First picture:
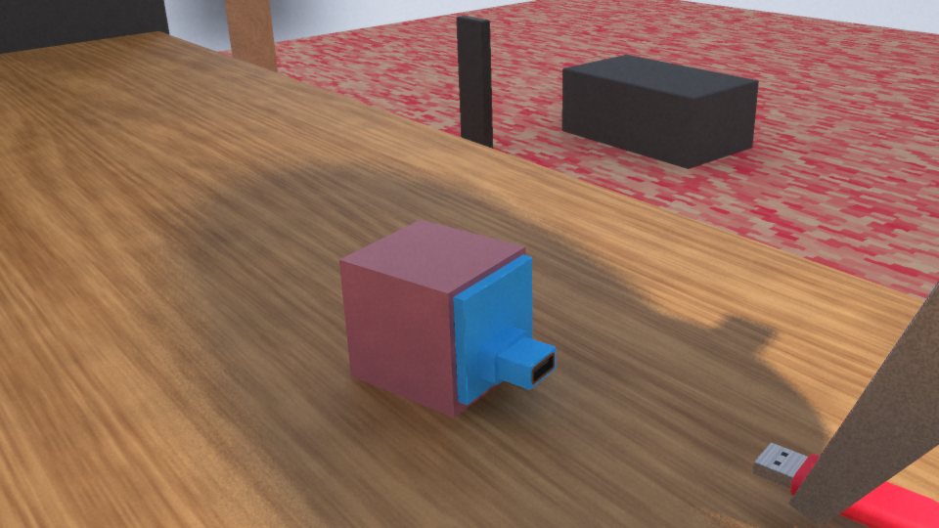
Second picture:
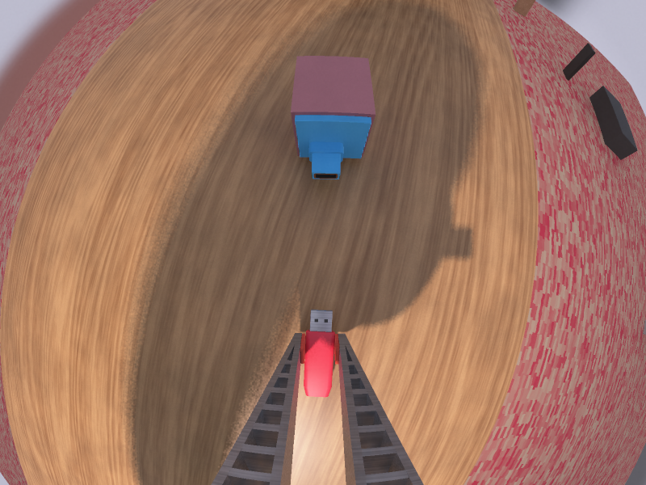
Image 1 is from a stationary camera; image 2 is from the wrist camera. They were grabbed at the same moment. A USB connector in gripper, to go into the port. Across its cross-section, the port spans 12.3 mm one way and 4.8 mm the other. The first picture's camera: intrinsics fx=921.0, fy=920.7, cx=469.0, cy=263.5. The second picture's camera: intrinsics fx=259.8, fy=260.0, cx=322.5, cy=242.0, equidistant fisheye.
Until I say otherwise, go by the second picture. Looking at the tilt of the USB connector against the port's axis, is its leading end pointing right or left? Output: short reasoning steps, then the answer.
Leading end at (321, 310)
50 mm back along its center line: (317, 392)
If it were straight, that would be at (320, 393)
The difference has a component of 3.3 px left
At about 1.74 px/mm, that's 3.3 / 1.74 = 1.9 mm
Its tail end leans asin(1.9 / 50) = 2° that way, so its leading end points right
Answer: Right
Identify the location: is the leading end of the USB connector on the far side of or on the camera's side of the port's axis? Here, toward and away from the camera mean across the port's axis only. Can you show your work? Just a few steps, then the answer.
The second picture: leading end at (321, 310), port at (325, 176)
The first picture: leading end at (761, 457), port at (543, 368)
Let g be the gap along the axis, d the offset away from the second picture's camera, and s the offset to the right in the second picture
s ≈ -1.4 mm
In the second picture it looks 71.8 mm out along the axis: 0.9 g + 0.43 d = 71.8
In the first picture it looks 4.1 mm across the axis (down is positive): 0.81 d - 0.59 s = 4.1
Solving: g = 77.8 mm, d = 4.0 mm
Answer: Far side
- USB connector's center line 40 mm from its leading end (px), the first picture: (902, 513)
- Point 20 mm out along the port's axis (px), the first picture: (594, 385)
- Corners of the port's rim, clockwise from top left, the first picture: (533, 370), (552, 354), (552, 366), (533, 382)
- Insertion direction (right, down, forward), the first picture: [-0.80, -0.23, 0.56]
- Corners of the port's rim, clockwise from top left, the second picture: (315, 174), (336, 174), (335, 177), (315, 177)
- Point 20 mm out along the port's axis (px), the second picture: (325, 207)
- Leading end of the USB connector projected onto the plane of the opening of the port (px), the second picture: (323, 178)
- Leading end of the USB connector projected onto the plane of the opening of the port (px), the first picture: (541, 380)
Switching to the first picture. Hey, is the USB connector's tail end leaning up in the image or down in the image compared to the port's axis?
Down
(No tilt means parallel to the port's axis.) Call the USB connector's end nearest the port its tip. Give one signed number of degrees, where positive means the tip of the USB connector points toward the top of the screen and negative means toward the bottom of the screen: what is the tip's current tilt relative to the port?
2
